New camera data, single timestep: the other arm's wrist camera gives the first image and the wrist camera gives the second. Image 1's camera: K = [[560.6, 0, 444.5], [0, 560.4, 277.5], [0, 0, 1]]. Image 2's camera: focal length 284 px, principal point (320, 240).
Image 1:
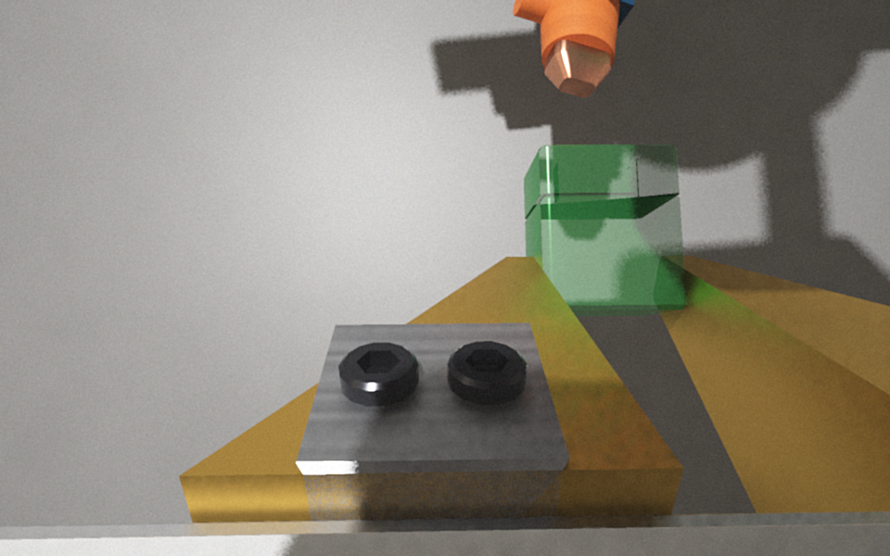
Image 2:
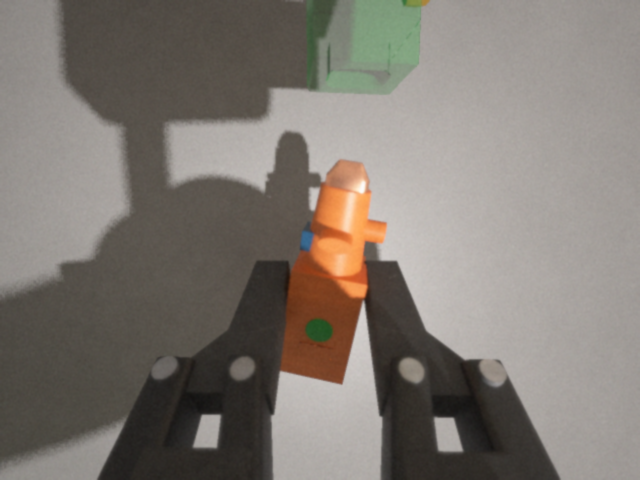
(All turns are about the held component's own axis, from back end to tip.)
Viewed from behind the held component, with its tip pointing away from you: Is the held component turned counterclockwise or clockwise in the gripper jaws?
counterclockwise

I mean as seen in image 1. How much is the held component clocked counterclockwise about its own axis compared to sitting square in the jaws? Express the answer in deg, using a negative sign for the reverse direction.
-6.1

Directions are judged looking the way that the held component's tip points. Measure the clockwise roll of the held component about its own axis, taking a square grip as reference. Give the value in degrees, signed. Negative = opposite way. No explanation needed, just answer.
-6.1

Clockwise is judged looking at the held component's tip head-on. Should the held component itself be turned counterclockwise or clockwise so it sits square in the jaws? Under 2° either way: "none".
counterclockwise
